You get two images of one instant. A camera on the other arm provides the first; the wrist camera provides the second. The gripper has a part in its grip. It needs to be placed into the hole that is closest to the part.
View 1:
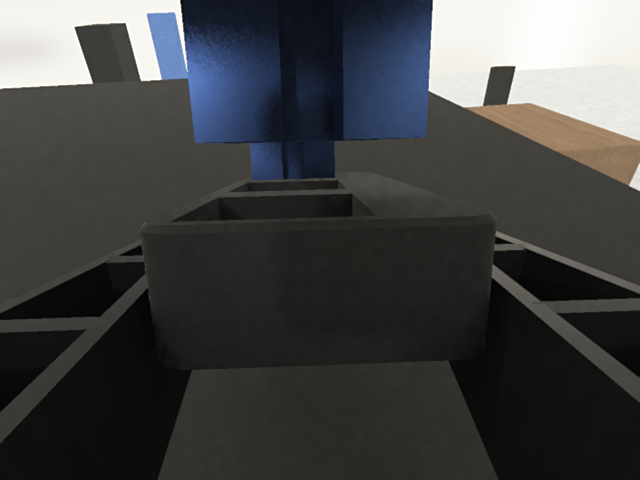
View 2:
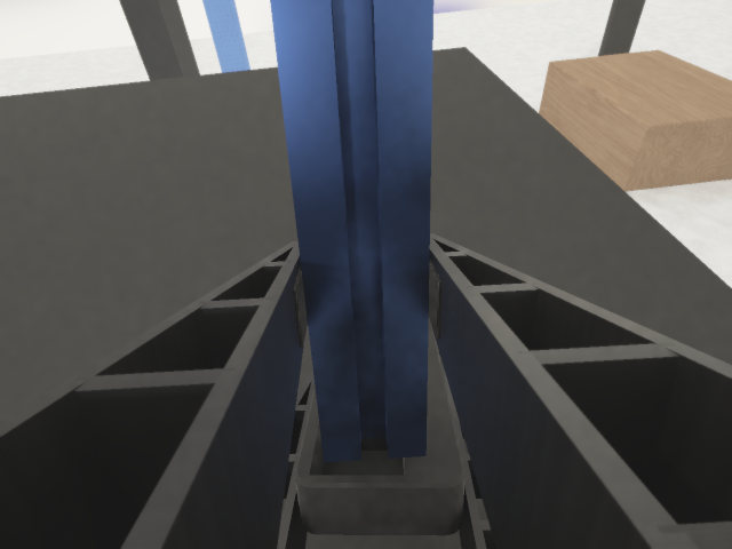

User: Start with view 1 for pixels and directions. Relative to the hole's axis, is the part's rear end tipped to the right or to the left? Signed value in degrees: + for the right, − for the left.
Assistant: 0

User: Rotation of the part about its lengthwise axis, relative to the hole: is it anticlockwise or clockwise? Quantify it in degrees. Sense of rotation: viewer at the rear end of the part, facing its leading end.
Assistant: Anticlockwise, 4°

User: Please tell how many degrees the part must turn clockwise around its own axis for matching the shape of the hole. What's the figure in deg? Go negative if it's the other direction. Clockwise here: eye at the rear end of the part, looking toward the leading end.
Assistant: +4

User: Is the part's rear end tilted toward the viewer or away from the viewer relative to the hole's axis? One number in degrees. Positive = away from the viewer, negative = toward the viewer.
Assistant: -1

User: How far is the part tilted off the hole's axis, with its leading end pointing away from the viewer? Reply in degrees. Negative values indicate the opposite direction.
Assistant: +1

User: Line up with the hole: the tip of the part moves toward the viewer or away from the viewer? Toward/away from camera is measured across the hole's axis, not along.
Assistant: Away

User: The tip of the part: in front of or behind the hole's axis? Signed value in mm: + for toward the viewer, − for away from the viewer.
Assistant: +4.6

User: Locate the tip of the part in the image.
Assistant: x=305, y=141

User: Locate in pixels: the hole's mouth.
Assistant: x=280, y=204

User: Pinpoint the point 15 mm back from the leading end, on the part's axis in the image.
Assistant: x=302, y=42

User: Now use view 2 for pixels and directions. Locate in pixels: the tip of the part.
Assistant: x=372, y=422

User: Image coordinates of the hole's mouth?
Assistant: x=359, y=439

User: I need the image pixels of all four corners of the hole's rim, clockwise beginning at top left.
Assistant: x=321, y=410, x=401, y=409, x=405, y=475, x=308, y=475

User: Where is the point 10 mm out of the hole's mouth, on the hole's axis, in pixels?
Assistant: x=357, y=416

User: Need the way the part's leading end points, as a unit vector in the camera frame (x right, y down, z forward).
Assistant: [0.05, 0.91, 0.41]

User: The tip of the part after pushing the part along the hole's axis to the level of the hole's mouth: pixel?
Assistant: x=373, y=449

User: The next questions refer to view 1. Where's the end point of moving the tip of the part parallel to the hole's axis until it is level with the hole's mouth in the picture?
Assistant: x=308, y=207
